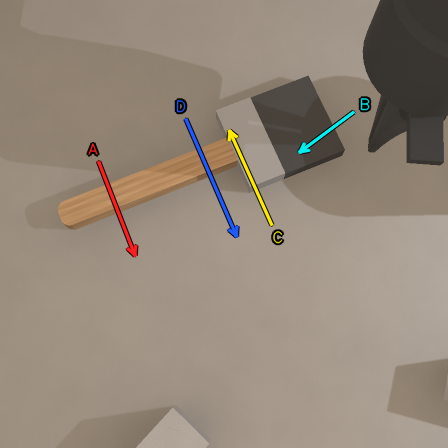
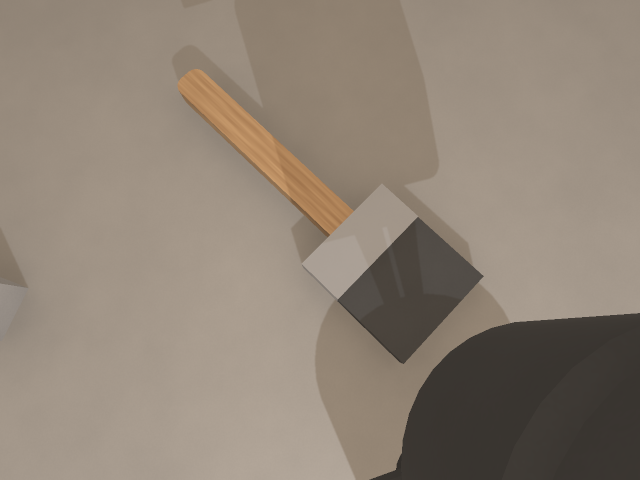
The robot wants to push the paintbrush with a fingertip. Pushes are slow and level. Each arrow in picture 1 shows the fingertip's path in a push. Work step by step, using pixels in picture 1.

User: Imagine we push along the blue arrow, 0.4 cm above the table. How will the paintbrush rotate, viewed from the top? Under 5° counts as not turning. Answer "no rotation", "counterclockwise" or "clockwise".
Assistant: Center of mass: (231, 152)
Path: (186, 119) to (236, 235)
Looking along the push, its line passes 2.0 cm right of the center of mass.
Pushing on the right turns it counterclockwise.
Answer: counterclockwise
